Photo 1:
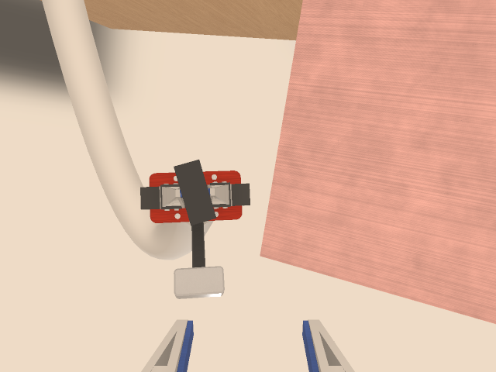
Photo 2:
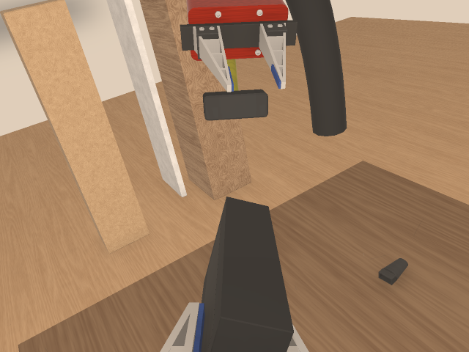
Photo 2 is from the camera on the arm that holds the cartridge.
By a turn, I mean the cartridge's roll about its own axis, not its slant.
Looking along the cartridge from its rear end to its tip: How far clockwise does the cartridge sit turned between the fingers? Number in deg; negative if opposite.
14
